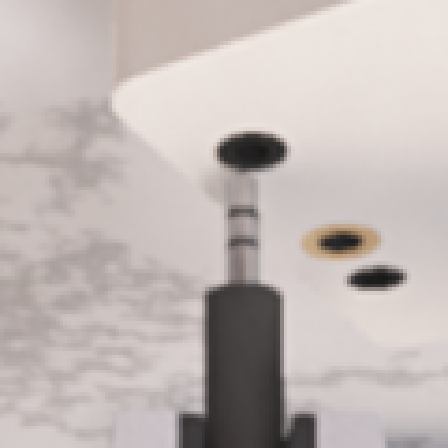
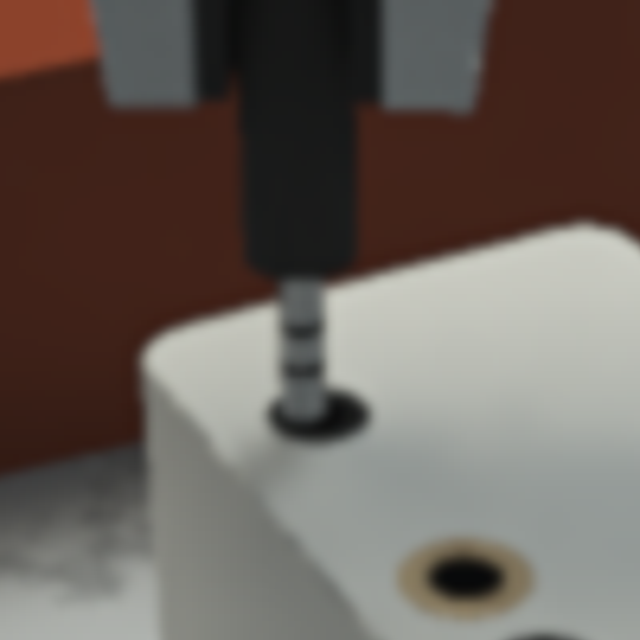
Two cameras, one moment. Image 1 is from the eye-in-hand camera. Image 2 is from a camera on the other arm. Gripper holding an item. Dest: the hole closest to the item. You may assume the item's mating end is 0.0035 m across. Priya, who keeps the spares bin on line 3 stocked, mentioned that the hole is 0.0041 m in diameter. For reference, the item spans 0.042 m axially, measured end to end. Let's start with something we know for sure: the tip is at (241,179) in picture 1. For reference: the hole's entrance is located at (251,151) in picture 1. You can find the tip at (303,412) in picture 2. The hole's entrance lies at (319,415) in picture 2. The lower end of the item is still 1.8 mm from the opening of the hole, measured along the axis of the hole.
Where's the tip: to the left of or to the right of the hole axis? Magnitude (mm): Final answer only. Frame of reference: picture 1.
1.1 mm left
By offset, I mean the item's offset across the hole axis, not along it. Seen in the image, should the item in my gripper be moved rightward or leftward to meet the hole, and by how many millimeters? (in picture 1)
Rightward, 1.1 mm
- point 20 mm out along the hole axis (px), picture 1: (253,326)
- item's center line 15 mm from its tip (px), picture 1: (243,307)
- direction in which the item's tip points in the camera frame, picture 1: [0.00, -0.97, 0.23]
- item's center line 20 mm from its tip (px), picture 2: (298,183)
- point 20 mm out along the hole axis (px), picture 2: (314,189)
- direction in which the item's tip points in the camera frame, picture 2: [0.02, 0.71, 0.71]
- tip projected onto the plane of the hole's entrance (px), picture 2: (304,432)
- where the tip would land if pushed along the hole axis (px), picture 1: (241,163)
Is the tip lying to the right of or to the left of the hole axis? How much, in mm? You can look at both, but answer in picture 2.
1.2 mm left
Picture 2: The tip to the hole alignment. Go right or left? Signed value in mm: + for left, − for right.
-1.2
